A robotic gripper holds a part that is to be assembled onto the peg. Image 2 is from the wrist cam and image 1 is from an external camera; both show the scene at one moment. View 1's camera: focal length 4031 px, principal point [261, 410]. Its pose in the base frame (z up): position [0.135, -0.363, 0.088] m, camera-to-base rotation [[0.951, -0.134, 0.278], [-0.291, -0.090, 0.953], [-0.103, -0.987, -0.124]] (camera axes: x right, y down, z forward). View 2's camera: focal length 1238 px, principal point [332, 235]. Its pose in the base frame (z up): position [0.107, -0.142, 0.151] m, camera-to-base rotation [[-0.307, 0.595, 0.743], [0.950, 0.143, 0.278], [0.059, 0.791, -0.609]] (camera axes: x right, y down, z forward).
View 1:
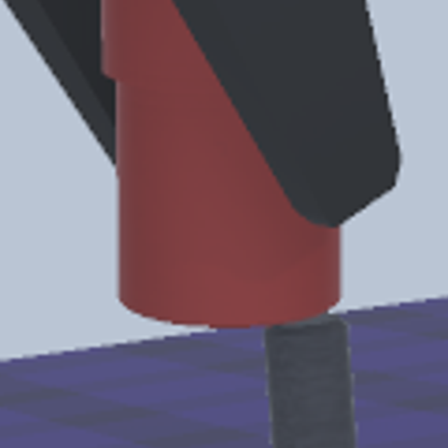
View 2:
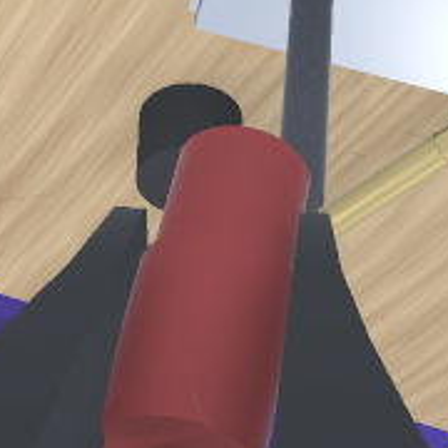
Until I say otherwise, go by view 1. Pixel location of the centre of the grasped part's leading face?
[229, 299]
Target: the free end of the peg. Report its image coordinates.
[304, 319]
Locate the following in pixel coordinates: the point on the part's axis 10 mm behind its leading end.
[229, 147]
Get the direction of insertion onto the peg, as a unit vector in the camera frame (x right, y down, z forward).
[0.08, 0.97, 0.21]
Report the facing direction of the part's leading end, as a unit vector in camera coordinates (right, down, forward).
[0.00, 0.96, 0.29]
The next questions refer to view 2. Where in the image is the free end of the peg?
[299, 203]
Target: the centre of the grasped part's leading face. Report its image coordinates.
[245, 169]
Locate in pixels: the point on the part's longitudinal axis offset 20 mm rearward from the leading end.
[208, 320]
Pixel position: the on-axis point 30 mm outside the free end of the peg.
[286, 427]
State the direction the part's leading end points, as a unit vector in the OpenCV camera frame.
[0.14, -0.78, 0.61]
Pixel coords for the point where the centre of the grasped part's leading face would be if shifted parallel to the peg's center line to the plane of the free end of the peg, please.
[247, 145]
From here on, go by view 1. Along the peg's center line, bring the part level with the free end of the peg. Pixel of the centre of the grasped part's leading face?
[233, 354]
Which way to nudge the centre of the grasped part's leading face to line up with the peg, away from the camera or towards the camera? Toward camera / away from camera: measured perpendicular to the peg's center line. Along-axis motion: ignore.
Away
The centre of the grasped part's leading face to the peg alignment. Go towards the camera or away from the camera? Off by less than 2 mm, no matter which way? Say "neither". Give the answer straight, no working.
Away
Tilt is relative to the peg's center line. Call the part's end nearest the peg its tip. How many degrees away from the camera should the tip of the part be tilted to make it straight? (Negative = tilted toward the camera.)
-5°
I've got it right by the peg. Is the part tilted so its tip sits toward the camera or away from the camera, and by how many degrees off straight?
Tip away from the camera, 5°
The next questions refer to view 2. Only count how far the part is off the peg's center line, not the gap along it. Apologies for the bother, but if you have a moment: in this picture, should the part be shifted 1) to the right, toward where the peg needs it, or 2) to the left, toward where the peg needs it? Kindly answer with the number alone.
1
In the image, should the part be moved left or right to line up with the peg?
Right
